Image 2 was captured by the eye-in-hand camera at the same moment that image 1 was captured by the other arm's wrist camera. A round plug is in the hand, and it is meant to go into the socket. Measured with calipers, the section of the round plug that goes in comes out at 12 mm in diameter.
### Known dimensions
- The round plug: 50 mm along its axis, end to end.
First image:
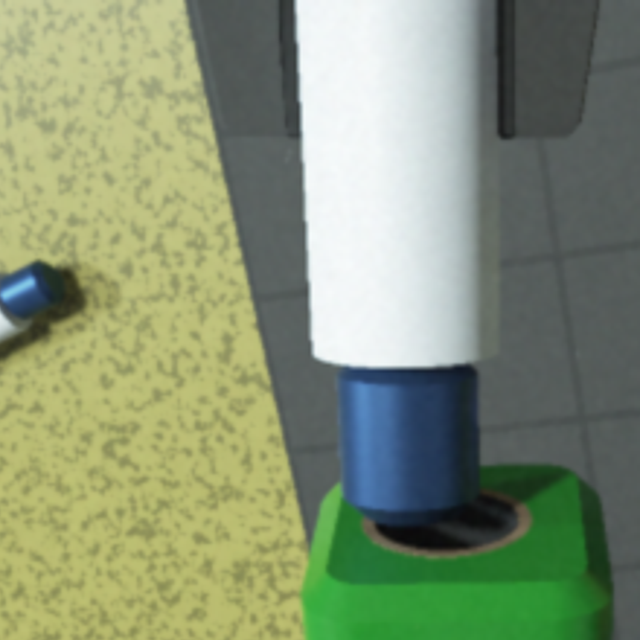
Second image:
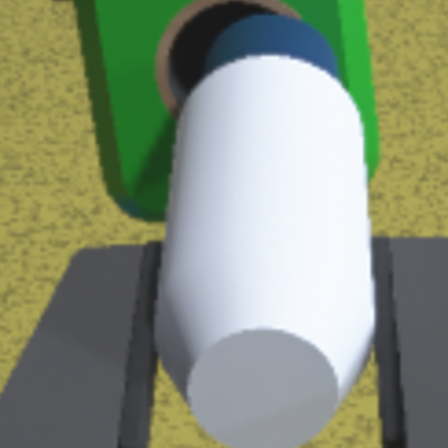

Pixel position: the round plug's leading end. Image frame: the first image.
(411,512)
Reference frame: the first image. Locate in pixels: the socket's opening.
(447,520)
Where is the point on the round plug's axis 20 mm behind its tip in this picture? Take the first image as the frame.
(405,277)
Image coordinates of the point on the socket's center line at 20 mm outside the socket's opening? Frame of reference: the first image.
(438,294)
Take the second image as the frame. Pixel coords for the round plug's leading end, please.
(271,67)
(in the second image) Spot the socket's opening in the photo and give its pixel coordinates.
(237,69)
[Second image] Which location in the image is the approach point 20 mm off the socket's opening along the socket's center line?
(229,142)
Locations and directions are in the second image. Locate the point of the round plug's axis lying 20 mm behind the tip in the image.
(268,175)
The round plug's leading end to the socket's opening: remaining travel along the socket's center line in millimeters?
0.8 mm
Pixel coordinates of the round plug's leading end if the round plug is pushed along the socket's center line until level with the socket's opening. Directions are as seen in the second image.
(271,64)
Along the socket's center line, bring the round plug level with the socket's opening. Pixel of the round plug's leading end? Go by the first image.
(411,521)
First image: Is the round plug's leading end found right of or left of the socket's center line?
Left
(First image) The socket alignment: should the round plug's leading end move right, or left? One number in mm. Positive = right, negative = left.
3.1
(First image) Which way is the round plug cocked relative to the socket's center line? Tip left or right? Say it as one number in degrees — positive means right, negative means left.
-1
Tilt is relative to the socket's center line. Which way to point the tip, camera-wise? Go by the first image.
Away from the camera.
